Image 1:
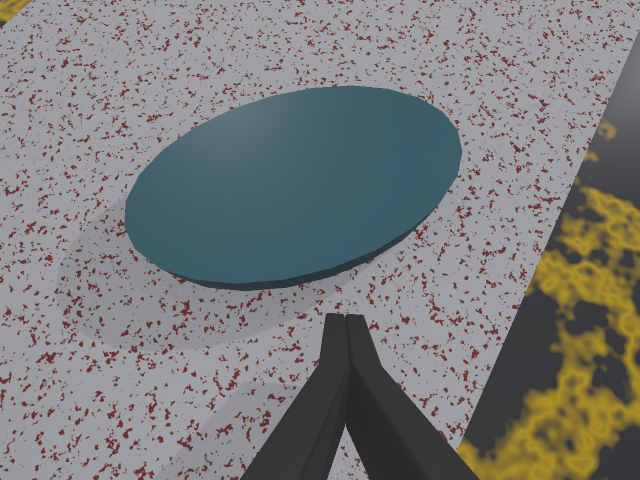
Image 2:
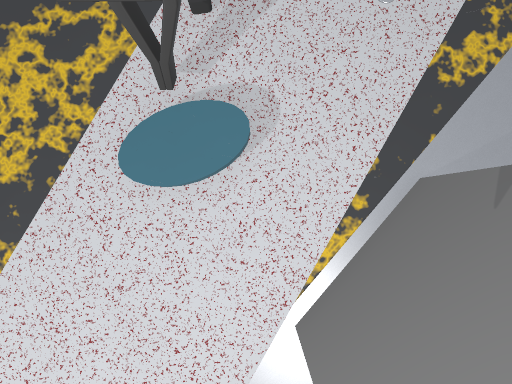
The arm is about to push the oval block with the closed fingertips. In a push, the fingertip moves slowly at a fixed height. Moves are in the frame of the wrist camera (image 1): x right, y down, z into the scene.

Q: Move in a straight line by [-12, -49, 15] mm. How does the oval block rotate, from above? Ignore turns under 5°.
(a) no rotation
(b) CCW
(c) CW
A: a

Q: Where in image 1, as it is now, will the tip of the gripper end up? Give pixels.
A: [308, 205]

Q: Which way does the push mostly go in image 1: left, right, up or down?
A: up

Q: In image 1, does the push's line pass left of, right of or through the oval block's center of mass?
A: Through it

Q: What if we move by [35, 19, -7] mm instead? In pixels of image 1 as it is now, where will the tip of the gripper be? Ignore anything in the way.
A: [451, 404]

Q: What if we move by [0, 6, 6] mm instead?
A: [342, 355]

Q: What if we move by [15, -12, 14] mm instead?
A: [379, 301]
